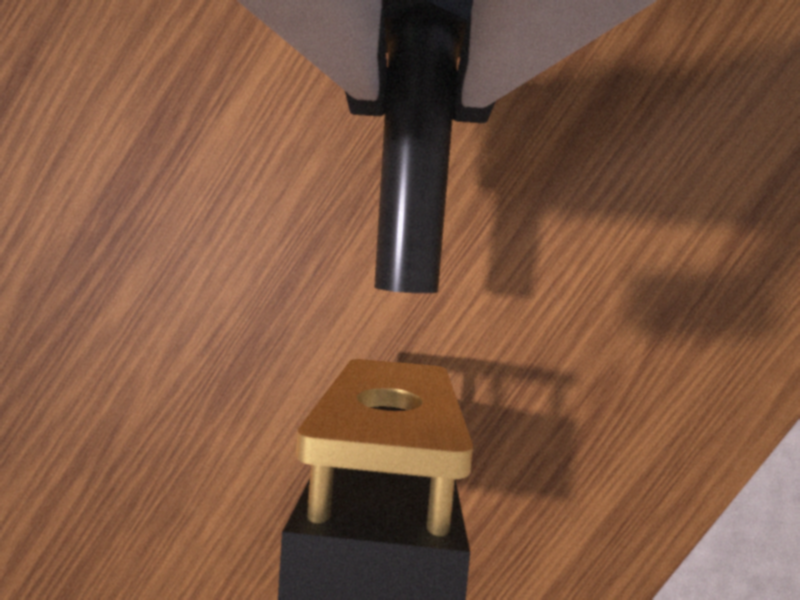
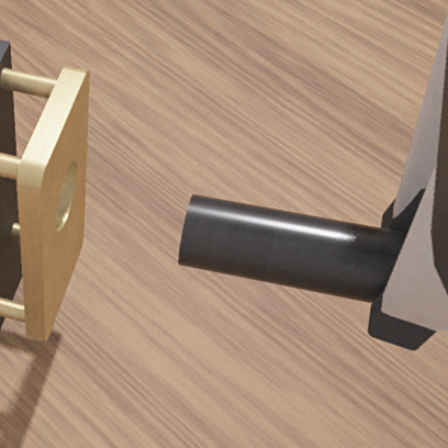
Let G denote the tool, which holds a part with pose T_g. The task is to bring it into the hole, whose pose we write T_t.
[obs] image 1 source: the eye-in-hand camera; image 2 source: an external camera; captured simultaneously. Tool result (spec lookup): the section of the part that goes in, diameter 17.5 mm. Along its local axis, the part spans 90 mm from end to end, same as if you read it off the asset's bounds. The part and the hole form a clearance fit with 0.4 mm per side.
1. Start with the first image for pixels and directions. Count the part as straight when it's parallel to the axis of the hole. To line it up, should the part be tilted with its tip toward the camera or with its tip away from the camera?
Tilt it 4° with its tip toward the camera.
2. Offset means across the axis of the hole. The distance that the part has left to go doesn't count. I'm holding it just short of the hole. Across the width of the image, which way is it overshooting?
To the right.
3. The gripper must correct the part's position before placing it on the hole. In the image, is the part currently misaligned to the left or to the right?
To the right
